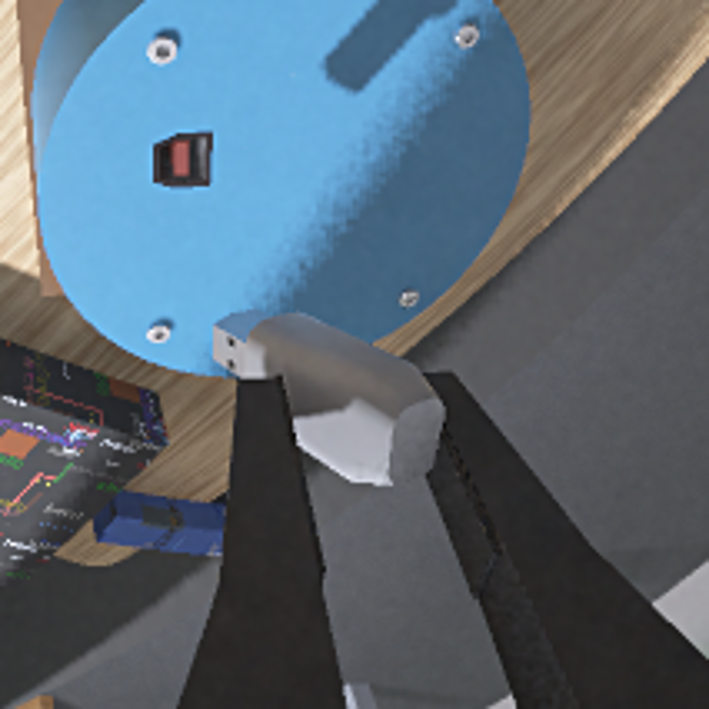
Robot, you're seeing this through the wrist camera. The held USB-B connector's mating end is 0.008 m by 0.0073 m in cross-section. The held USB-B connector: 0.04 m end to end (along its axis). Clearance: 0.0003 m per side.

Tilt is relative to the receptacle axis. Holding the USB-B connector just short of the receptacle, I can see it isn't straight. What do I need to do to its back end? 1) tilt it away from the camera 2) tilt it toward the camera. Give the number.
1
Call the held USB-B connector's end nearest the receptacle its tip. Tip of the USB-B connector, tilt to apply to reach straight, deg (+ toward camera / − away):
17°
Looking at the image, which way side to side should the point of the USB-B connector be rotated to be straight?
Right
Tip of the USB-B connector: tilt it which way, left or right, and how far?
23° to the right
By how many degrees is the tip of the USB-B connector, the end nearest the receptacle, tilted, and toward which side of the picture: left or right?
23° to the left
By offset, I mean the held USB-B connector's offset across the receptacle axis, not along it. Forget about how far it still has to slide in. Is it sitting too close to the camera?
No
